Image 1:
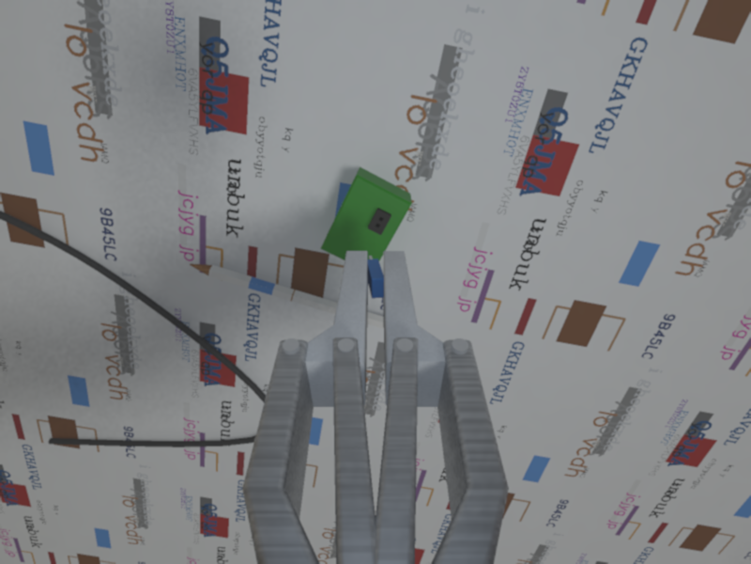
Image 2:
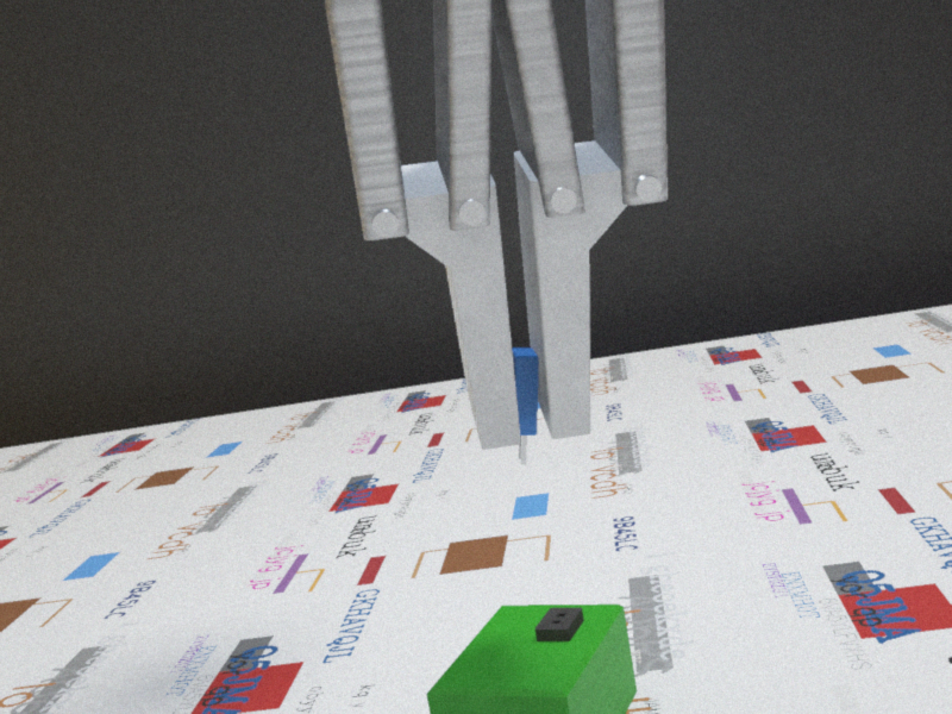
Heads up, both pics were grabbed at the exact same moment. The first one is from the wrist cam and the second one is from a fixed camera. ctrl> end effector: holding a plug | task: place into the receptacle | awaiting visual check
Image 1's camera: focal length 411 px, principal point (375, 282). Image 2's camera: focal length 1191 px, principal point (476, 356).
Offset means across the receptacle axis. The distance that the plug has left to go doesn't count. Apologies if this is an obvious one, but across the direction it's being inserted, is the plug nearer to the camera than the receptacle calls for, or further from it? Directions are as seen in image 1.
further
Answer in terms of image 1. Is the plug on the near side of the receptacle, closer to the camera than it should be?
No
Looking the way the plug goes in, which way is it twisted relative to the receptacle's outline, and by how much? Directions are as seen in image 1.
Counterclockwise, 27.1°
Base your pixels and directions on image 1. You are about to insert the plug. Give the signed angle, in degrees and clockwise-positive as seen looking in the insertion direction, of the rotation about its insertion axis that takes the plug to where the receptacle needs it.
+27.1°
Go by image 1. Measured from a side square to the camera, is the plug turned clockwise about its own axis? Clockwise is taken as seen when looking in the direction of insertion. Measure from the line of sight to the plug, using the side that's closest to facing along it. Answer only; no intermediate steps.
Yes
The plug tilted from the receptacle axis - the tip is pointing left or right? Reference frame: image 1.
Left
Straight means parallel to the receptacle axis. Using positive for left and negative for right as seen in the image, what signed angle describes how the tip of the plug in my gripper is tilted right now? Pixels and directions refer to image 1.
10.6°
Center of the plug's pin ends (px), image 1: (370, 260)
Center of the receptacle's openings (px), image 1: (379, 222)
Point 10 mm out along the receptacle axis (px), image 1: (378, 228)
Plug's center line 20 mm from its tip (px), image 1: (377, 285)
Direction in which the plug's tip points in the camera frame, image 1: [-0.13, -0.48, 0.87]
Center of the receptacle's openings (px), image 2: (558, 618)
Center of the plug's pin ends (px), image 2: (522, 461)
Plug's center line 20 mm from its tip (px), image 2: (524, 365)
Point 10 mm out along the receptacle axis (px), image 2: (551, 573)
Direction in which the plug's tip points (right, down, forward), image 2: [-0.01, 0.98, 0.22]
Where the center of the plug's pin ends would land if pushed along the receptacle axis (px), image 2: (550, 629)
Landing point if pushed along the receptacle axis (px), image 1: (374, 232)
